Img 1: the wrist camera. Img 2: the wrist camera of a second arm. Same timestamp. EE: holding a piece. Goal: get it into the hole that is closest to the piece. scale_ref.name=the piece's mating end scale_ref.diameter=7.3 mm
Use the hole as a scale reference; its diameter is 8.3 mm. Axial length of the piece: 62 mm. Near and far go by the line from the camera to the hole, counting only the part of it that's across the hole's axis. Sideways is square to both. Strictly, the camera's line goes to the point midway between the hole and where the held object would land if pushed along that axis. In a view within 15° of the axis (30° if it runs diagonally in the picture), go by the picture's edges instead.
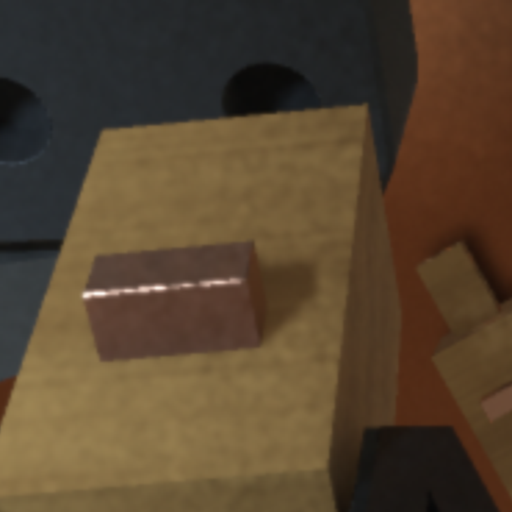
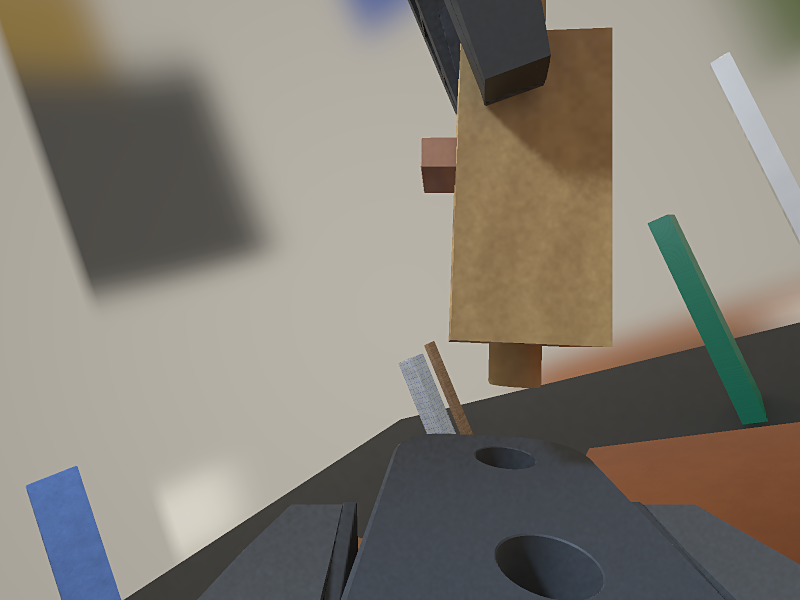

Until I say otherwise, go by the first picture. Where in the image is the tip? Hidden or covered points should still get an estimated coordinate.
(264, 183)

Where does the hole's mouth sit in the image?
(271, 108)

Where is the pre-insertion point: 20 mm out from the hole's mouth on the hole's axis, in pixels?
(218, 241)

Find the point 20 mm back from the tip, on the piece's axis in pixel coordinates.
(235, 337)

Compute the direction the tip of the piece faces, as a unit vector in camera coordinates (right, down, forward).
[0.00, -0.50, 0.86]

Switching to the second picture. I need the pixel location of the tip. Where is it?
(514, 385)

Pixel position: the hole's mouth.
(504, 456)

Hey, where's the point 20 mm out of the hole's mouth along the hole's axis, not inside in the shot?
(508, 314)

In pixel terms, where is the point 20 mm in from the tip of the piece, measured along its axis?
(517, 248)

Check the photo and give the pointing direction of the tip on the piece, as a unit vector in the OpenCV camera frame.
[-0.05, 1.00, -0.09]

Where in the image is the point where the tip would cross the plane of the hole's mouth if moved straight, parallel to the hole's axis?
(512, 454)

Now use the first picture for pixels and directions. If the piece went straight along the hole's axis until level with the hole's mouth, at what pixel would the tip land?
(287, 120)

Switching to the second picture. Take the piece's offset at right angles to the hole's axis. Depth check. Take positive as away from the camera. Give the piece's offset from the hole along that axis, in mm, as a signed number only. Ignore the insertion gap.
+1.3

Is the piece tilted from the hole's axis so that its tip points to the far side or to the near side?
Near side
